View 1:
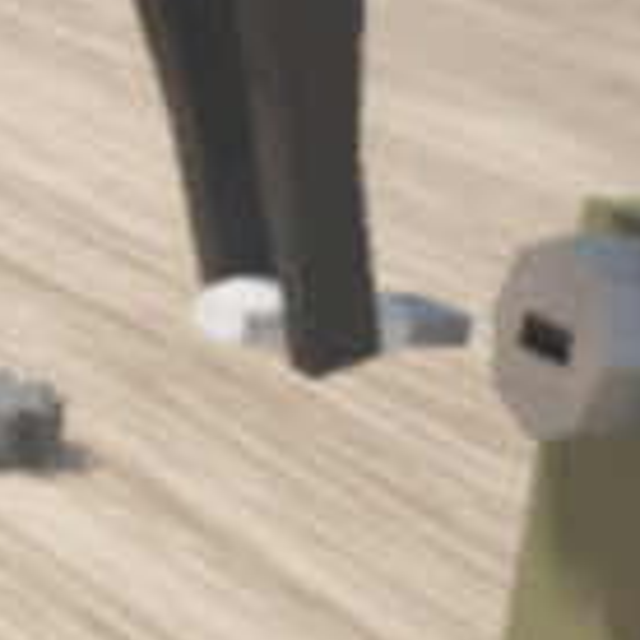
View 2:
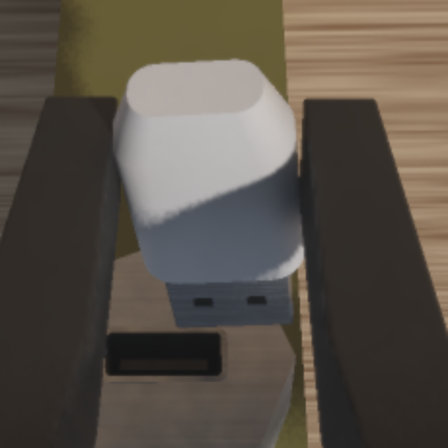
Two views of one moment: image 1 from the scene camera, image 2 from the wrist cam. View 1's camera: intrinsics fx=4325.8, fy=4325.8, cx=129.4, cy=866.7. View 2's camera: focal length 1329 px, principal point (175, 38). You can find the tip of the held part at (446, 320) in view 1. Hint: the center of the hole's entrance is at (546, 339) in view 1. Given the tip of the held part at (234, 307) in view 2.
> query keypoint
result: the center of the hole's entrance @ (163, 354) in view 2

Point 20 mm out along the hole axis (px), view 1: (423, 336)
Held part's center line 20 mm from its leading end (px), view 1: (330, 319)
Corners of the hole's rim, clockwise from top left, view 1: (524, 309), (575, 333), (568, 371), (517, 346)
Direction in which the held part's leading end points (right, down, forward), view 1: [0.82, -0.06, 0.57]
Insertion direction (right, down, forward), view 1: [0.87, -0.04, 0.49]
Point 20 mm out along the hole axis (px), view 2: (158, 264)
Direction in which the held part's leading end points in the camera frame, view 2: [0.12, 0.61, 0.78]
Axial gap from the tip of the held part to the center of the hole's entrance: 11.6 mm
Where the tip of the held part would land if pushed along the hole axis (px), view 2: (232, 356)
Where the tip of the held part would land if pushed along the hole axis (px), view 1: (516, 322)

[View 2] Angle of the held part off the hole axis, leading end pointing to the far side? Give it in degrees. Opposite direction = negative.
1

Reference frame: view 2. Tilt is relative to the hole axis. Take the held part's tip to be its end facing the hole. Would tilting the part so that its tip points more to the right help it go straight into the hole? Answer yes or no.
no

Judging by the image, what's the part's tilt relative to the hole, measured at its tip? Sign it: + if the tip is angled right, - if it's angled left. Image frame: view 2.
6°

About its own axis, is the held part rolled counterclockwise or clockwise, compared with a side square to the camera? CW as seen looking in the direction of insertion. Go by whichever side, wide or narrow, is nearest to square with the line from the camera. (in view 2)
Clockwise
